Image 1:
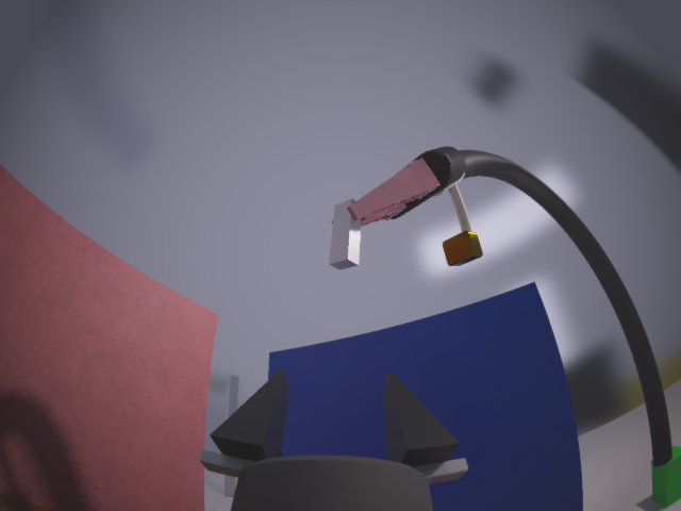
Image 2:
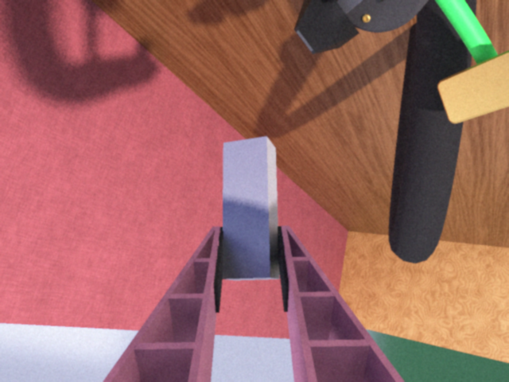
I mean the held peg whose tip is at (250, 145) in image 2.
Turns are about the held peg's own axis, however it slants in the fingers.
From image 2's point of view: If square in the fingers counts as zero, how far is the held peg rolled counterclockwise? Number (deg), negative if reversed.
+19
